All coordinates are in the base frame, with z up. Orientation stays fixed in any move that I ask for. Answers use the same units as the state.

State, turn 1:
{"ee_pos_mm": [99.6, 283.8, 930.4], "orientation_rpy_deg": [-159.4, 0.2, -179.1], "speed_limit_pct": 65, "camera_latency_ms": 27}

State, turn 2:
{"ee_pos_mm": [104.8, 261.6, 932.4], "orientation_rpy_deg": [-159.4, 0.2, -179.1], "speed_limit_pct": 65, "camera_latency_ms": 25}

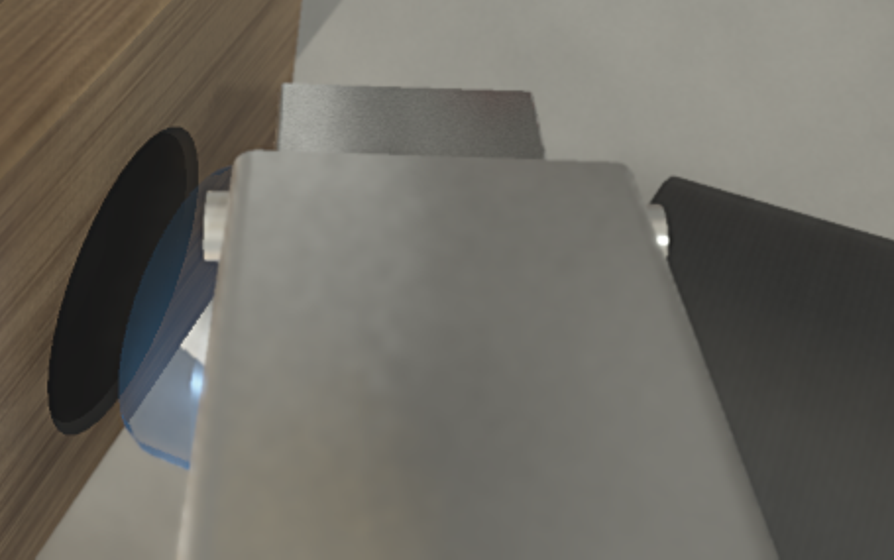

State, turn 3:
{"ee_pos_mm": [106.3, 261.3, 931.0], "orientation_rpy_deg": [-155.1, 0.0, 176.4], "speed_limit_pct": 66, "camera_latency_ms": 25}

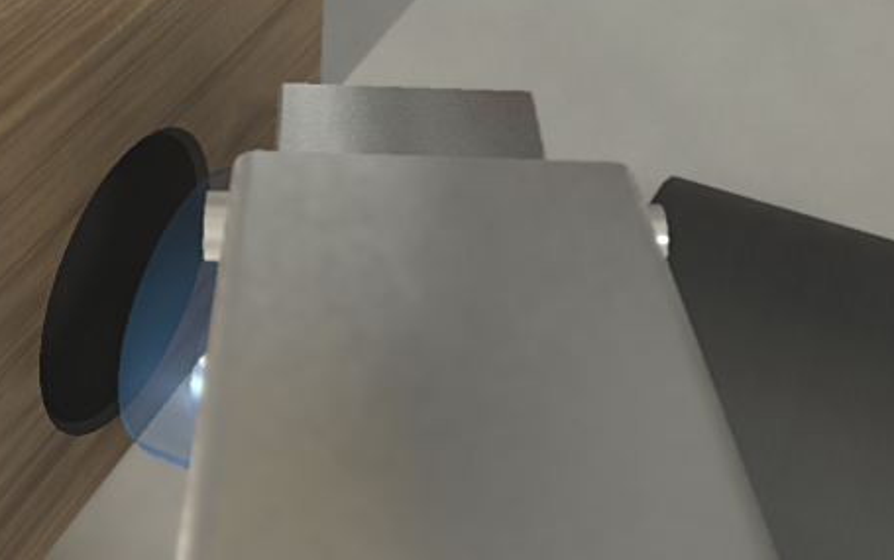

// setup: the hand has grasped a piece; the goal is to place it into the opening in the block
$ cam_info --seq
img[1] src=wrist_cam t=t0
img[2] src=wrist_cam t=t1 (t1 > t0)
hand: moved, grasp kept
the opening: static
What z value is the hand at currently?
931.0 mm
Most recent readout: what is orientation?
[-155.1, 0.0, 176.4]
